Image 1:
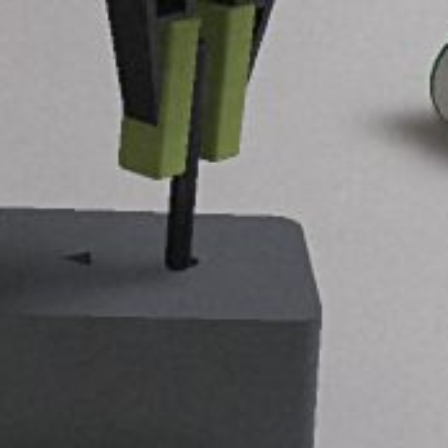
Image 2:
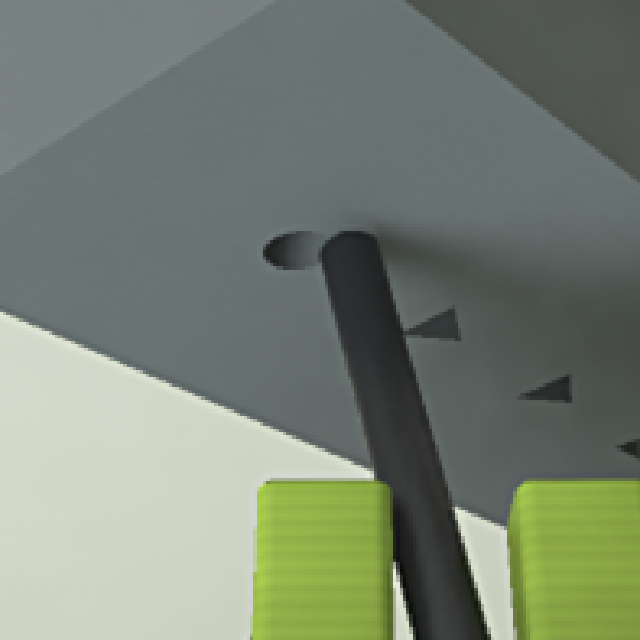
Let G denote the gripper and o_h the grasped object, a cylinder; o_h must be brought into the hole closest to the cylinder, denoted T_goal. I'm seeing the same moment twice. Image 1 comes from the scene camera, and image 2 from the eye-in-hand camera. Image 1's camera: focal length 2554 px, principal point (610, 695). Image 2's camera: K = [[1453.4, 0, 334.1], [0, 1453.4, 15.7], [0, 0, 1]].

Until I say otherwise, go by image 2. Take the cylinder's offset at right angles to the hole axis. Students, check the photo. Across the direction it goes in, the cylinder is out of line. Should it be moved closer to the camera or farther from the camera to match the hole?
Farther
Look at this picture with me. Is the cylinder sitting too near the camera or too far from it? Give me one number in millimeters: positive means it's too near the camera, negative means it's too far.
+1.0 mm
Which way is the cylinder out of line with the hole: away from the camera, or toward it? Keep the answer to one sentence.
It is out of line toward the camera.
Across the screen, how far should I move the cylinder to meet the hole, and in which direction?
4.0 mm to the left
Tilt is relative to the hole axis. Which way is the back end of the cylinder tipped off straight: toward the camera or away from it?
The back end is tipped toward the camera.
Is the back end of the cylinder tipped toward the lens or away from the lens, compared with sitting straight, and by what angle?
Toward the lens, 7°
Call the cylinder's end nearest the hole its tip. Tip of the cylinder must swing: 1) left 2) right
2
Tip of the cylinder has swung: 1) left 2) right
1
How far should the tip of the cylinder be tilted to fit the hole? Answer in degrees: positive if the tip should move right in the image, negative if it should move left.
+6°
